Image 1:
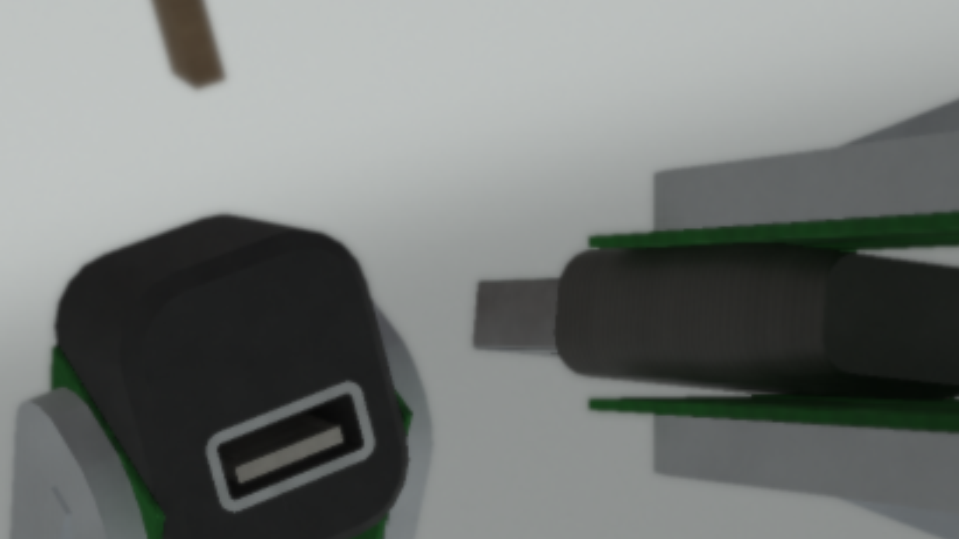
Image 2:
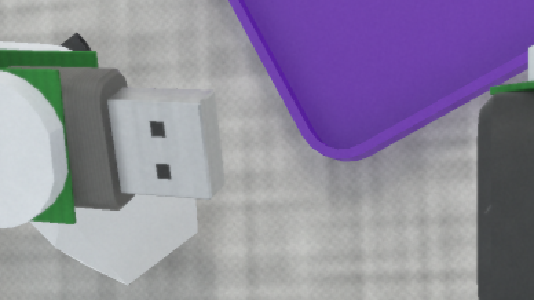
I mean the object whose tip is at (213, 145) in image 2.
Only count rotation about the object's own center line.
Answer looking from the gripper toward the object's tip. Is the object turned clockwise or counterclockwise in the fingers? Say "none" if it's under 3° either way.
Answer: Clockwise
